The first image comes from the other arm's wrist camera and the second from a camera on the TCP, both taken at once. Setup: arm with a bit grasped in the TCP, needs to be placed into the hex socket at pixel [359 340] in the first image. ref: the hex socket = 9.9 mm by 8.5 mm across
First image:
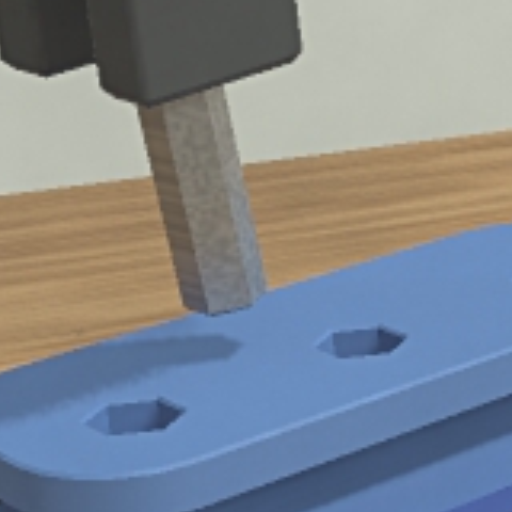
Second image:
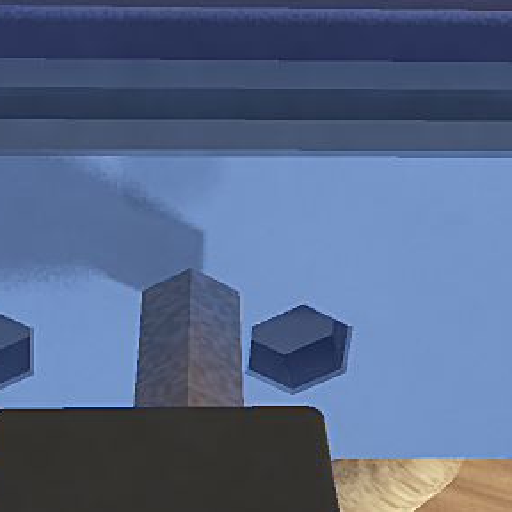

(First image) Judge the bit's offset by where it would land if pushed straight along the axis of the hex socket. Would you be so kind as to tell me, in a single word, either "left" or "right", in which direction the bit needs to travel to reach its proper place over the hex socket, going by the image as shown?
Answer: right
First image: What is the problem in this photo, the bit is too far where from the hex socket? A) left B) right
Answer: A
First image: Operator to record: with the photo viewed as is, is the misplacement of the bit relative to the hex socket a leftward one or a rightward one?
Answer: Leftward
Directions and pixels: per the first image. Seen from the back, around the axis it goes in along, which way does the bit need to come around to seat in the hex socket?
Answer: Clockwise
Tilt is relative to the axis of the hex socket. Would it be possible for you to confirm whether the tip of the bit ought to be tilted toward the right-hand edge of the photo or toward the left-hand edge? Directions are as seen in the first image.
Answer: It ought to be tilted toward the left-hand edge.
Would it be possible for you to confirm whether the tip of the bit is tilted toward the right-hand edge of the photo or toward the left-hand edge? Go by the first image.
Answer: It is tilted toward the right-hand edge.
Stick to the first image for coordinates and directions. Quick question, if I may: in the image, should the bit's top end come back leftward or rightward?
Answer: It should come back 7° rightward.
